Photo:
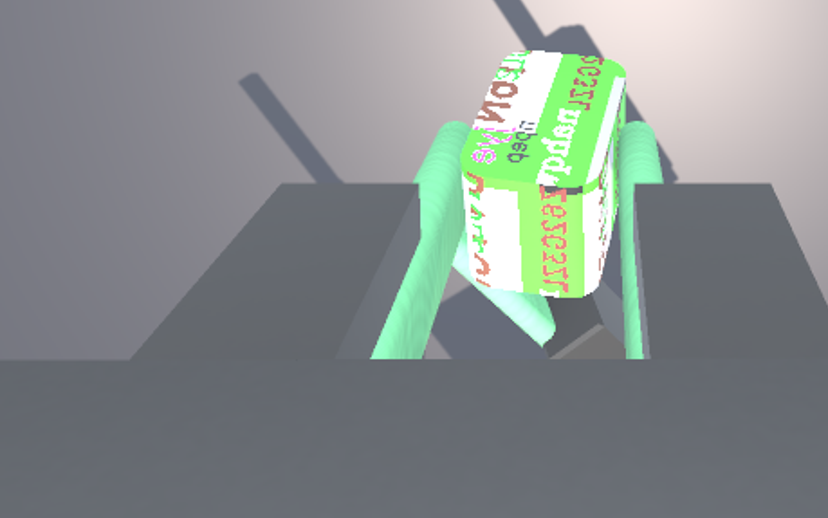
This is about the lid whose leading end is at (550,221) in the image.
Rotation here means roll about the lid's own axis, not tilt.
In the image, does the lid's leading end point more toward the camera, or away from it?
away
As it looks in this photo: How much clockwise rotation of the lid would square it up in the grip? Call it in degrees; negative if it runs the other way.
-10
